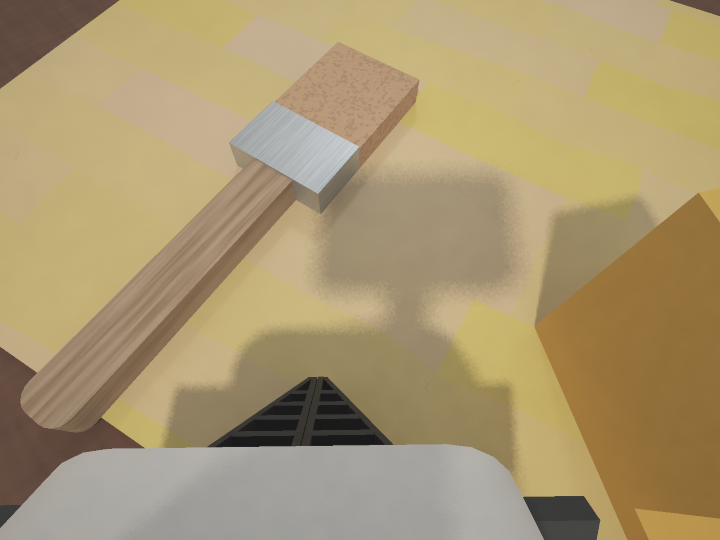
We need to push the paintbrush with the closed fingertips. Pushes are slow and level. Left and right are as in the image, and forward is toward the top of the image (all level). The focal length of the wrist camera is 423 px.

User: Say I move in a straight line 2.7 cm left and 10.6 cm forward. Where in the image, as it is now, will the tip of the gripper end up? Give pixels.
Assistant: [264, 120]

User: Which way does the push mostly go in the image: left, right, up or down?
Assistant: up

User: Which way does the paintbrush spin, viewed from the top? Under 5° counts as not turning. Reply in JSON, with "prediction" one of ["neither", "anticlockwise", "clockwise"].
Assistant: {"prediction": "neither"}

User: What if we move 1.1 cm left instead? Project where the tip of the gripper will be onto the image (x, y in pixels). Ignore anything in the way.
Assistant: [280, 383]
